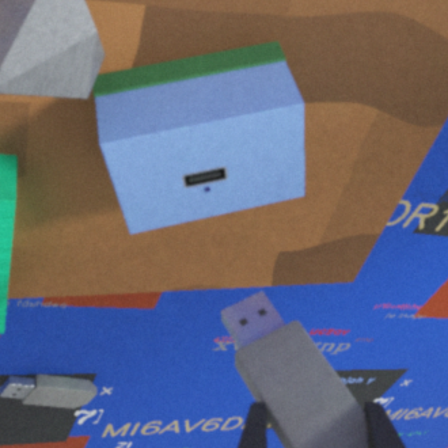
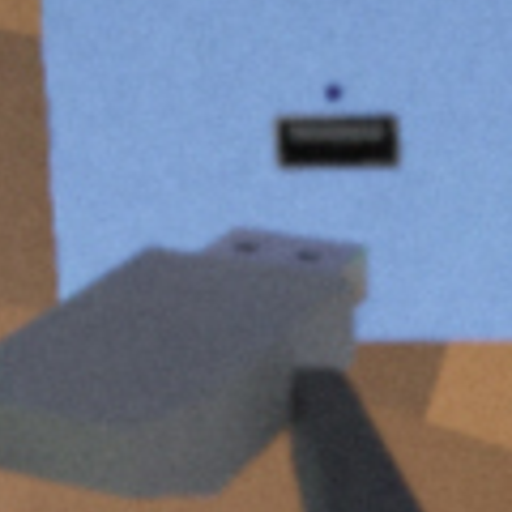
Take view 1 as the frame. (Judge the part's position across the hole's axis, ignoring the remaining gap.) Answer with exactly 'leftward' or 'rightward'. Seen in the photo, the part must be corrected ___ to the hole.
leftward
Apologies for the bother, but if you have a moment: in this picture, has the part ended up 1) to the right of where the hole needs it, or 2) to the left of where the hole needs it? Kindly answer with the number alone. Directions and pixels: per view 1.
1
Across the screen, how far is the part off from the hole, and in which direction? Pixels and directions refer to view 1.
1 mm to the right
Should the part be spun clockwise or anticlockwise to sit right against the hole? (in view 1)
anticlockwise
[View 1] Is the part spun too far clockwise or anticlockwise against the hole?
clockwise
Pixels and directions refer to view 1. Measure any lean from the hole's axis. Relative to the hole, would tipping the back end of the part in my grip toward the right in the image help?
No
